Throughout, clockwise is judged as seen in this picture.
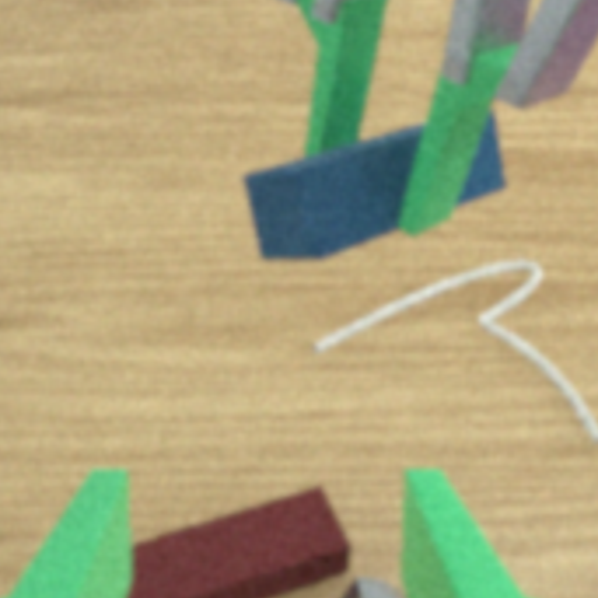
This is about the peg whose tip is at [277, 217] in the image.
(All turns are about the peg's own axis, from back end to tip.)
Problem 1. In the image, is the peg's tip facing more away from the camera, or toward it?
Toward

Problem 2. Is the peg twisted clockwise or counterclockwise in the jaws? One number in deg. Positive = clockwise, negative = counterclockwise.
-30
